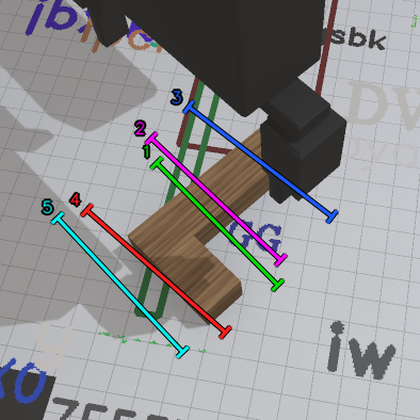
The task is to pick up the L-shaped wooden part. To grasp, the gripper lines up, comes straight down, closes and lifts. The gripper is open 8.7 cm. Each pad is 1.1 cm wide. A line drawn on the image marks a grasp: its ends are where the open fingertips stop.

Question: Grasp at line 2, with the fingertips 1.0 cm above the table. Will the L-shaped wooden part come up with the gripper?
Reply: Yes.
